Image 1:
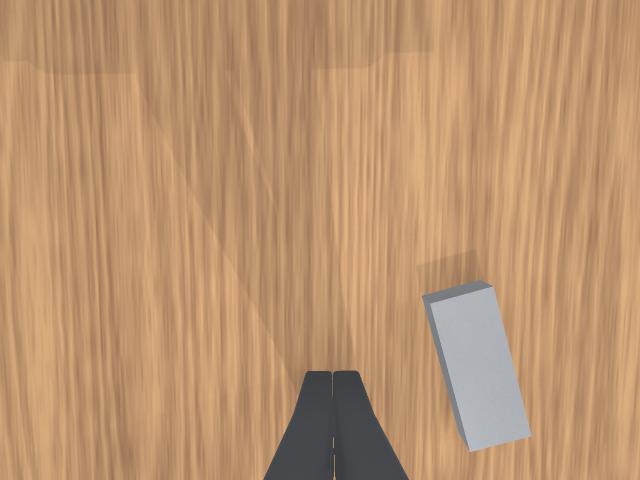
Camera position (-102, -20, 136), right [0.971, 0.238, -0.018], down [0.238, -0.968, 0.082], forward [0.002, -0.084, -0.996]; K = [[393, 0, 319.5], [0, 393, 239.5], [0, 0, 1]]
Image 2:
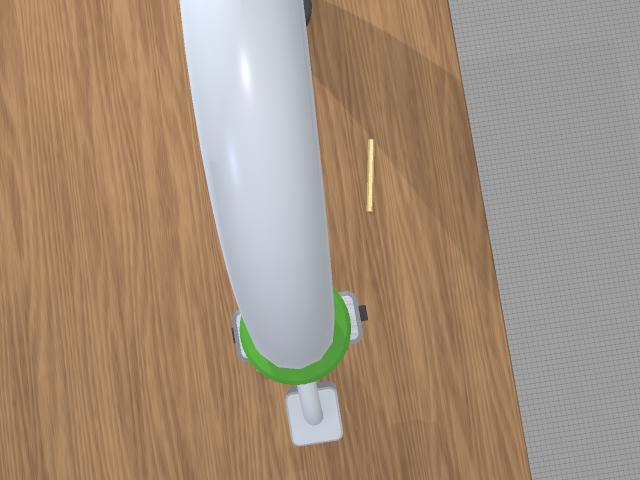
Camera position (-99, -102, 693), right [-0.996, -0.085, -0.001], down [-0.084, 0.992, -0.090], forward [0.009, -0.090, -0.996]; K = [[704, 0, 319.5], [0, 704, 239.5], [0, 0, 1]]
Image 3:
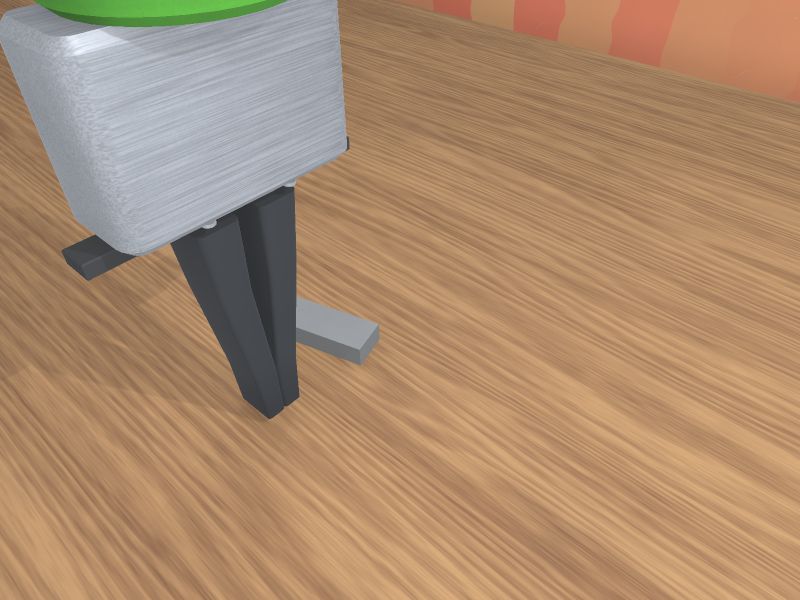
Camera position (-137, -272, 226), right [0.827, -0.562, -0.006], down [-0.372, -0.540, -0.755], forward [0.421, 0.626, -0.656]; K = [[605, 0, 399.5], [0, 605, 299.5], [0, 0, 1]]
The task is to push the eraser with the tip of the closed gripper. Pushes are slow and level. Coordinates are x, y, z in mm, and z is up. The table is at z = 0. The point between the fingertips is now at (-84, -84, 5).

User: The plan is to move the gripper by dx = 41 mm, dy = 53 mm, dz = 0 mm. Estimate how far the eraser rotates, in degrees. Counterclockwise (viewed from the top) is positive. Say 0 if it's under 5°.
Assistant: -49

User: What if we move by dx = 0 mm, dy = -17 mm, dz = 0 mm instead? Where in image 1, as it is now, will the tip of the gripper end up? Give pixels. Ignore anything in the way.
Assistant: (320, 446)

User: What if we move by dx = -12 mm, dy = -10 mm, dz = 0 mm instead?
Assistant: (290, 418)

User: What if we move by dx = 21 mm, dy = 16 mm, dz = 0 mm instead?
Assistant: (404, 370)

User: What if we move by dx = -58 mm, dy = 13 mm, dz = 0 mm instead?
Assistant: (177, 324)
